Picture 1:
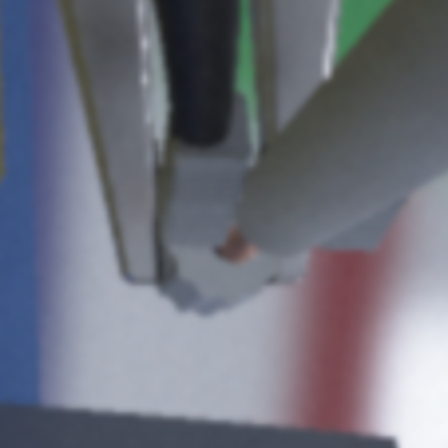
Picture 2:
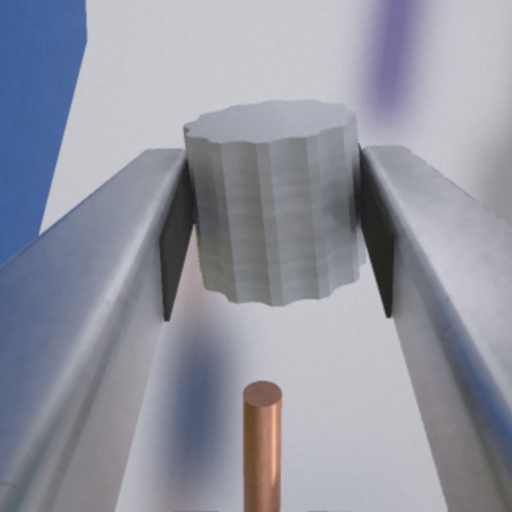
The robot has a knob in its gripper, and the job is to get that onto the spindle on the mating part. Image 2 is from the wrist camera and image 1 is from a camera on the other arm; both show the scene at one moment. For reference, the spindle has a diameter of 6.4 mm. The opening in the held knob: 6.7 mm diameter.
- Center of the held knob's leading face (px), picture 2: (282, 264)
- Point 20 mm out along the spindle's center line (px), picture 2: (263, 282)
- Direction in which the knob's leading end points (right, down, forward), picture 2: [0.09, 0.98, 0.20]

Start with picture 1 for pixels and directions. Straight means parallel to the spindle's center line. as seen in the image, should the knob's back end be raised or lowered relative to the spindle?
it should be raised.

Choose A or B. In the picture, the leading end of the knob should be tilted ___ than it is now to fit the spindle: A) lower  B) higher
A

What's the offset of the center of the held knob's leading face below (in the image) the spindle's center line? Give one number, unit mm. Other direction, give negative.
-4.5

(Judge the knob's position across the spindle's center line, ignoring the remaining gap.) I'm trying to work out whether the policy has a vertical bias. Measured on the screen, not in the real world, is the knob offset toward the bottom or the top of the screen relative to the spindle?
Top
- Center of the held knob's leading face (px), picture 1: (226, 244)
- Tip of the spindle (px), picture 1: (235, 246)
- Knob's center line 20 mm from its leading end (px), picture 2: (270, 133)
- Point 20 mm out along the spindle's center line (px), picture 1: (217, 261)
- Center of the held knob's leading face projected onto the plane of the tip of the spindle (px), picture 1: (251, 222)
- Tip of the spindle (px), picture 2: (262, 393)

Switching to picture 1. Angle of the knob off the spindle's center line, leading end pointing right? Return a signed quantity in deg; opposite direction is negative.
6
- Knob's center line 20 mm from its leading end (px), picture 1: (202, 263)
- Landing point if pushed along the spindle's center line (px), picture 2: (281, 412)
